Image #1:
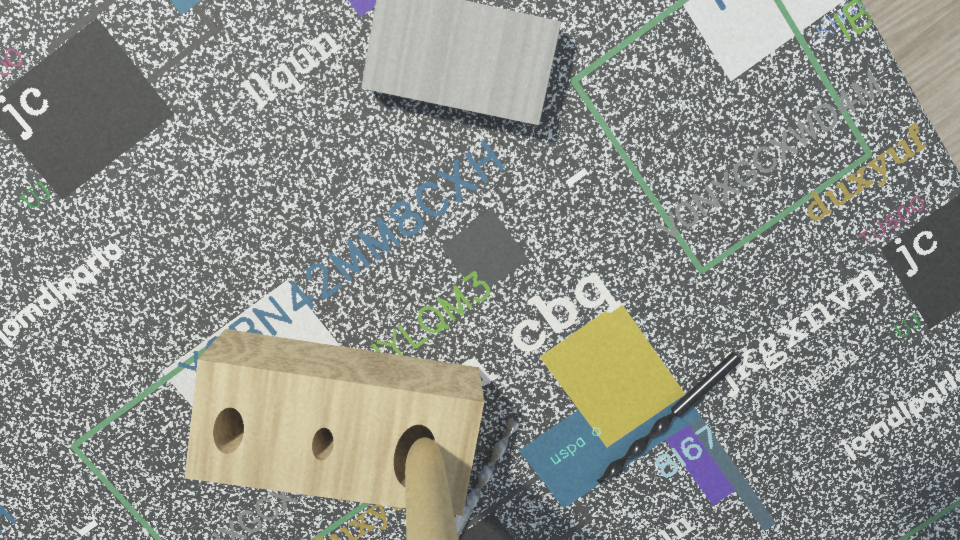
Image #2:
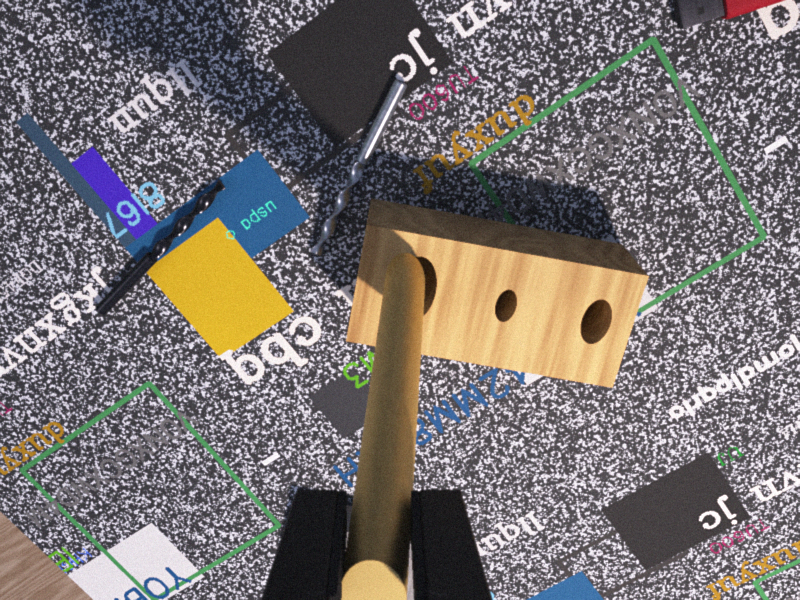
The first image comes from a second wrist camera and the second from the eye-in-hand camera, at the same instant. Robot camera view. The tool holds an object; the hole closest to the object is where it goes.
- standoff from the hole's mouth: 2.8 mm
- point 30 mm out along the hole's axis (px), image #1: (411,508)
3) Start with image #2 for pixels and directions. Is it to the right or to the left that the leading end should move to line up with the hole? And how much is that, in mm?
right, 2.8 mm
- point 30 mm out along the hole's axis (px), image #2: (416,332)
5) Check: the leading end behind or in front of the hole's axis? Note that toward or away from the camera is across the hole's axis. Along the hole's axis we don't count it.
in front
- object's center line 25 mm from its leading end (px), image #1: (427,498)
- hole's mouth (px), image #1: (415,457)
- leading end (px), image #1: (424,470)
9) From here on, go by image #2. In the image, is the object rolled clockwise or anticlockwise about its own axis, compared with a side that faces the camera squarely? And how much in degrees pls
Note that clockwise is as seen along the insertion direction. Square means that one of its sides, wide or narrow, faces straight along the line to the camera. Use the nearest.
anticlockwise, 5°
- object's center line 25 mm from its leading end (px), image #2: (400,332)
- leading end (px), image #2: (405,283)
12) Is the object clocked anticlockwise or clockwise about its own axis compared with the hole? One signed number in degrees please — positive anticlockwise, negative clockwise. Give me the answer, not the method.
10
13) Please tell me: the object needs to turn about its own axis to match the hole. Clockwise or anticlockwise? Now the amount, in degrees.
clockwise, 10°
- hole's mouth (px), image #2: (414,289)
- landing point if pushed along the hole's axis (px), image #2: (405,279)
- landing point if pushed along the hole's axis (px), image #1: (425,466)
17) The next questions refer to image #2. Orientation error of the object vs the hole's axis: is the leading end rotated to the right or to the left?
right
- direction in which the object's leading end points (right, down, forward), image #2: [0.07, -0.52, 0.85]
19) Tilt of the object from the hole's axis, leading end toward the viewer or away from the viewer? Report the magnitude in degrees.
toward, 10°
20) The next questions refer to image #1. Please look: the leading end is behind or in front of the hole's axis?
behind
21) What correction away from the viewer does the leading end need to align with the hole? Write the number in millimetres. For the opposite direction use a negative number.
-2.9
